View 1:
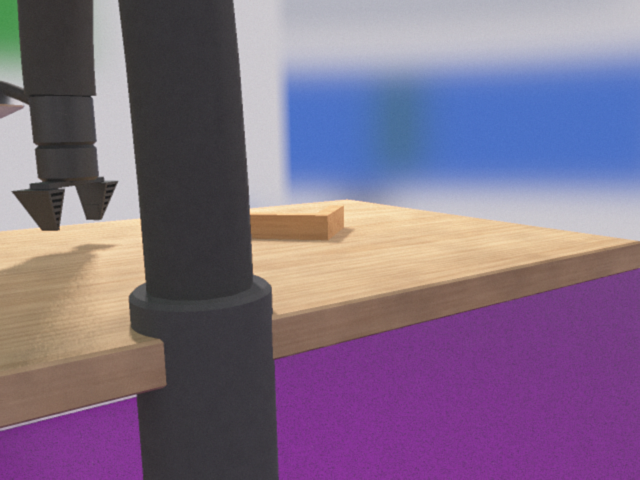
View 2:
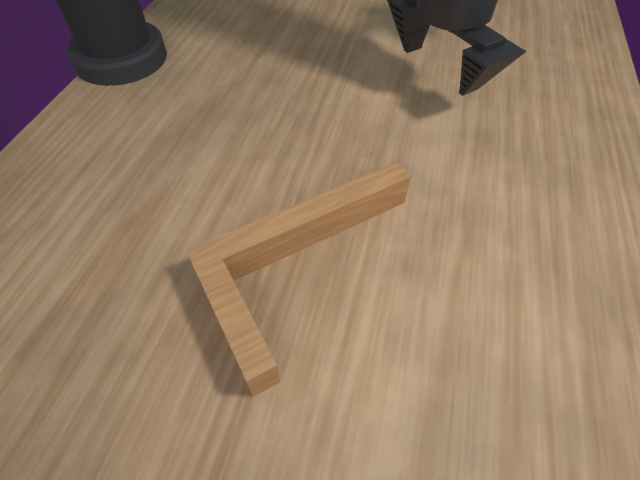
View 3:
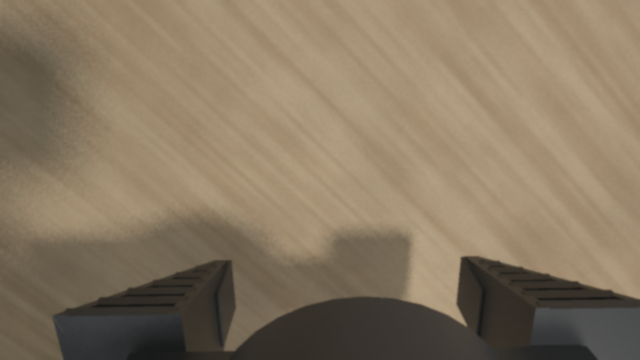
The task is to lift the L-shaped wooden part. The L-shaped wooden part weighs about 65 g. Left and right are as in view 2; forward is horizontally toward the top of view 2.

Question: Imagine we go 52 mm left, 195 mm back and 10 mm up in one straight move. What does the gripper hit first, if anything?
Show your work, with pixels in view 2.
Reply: Path of the gripper's tip: [439, 69] to [409, 241]
Height above the table: 25 mm to 35 mm
Nothing is in the way.
Answer: Nothing
